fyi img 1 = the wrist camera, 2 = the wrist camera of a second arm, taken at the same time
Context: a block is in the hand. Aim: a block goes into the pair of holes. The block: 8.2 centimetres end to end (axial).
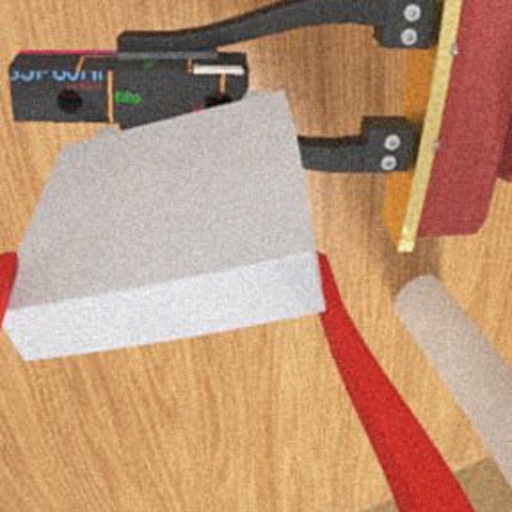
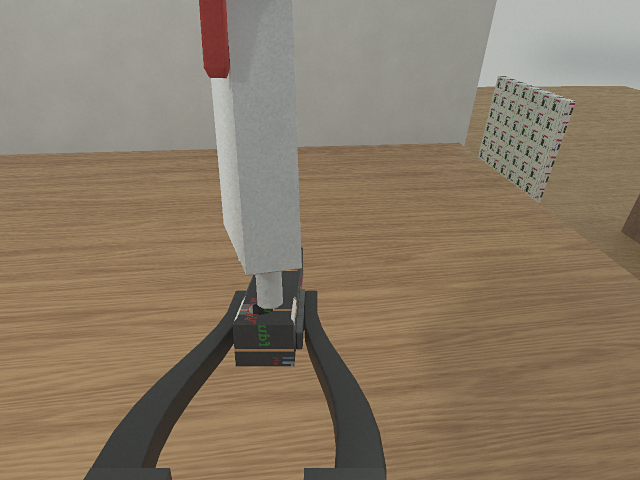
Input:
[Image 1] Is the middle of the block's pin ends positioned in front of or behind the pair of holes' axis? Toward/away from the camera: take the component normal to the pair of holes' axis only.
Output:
behind

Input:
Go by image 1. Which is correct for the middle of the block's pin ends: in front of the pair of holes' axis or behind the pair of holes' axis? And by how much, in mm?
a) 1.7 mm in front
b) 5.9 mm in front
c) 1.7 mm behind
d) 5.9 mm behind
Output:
c

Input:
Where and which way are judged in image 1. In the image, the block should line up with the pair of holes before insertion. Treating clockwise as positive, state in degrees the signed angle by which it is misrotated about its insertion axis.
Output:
-18°

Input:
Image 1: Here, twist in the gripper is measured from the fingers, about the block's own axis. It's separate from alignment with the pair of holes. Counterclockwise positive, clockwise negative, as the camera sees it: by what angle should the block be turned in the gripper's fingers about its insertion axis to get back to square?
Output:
-18°

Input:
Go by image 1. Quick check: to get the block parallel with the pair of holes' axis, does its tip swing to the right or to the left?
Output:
left

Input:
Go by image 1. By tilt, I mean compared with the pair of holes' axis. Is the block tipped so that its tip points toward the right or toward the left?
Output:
Its tip points toward the right.

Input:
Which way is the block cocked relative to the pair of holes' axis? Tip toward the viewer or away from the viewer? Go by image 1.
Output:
toward

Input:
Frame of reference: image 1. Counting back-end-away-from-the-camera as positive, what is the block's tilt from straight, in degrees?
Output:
2 degrees
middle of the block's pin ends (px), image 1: (180,119)
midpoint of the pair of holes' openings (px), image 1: (143,102)
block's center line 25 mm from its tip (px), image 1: (174,163)
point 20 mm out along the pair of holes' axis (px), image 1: (138,132)
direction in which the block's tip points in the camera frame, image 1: [0.09, -0.48, 0.87]
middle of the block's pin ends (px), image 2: (257,279)
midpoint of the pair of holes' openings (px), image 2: (269,280)
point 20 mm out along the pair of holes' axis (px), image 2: (267,230)
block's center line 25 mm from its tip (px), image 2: (252,209)
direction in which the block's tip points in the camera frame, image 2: [0.02, 0.96, 0.26]
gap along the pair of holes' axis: 5.6 mm
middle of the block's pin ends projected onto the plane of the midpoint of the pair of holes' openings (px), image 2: (258,293)
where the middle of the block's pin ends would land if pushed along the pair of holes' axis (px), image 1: (180,111)

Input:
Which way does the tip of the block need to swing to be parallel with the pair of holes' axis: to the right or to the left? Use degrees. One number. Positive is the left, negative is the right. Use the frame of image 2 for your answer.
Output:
1
